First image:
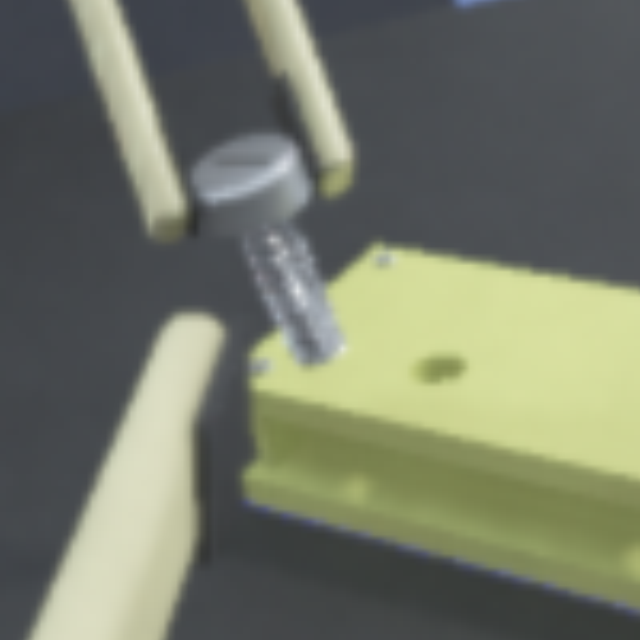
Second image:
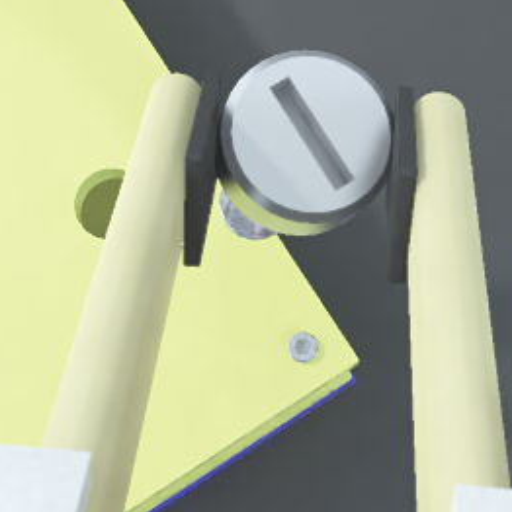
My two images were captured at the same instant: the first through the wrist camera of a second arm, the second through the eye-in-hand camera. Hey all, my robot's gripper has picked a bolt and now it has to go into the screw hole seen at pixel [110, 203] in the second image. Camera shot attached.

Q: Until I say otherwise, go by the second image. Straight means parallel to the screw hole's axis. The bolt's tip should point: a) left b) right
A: b
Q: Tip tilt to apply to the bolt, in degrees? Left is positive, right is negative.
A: -10°
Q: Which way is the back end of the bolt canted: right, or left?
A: It's canted right.
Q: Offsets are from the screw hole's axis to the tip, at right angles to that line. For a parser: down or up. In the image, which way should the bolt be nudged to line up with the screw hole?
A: up
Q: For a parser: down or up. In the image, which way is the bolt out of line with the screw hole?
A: down
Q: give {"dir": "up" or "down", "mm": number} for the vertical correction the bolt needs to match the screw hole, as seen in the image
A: {"dir": "up", "mm": 3}
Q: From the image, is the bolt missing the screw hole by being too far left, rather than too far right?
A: No
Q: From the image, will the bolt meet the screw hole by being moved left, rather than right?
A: Yes
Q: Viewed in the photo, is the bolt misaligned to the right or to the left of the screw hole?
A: Right
